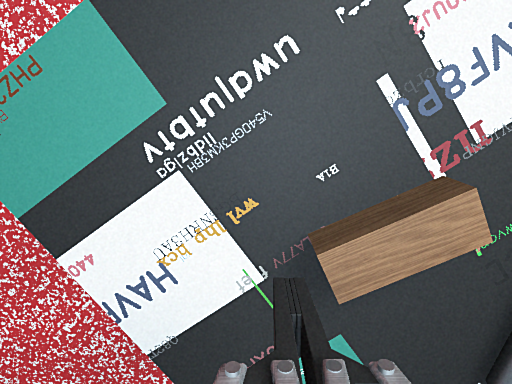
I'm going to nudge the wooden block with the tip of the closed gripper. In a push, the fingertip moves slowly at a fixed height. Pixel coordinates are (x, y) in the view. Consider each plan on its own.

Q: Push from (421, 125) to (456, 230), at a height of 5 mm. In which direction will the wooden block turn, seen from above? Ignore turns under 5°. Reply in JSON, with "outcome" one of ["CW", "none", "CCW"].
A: {"outcome": "CW"}

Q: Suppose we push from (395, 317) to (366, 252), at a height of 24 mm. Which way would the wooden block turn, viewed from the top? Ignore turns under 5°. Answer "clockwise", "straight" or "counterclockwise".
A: clockwise

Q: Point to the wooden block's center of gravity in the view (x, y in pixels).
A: (392, 237)
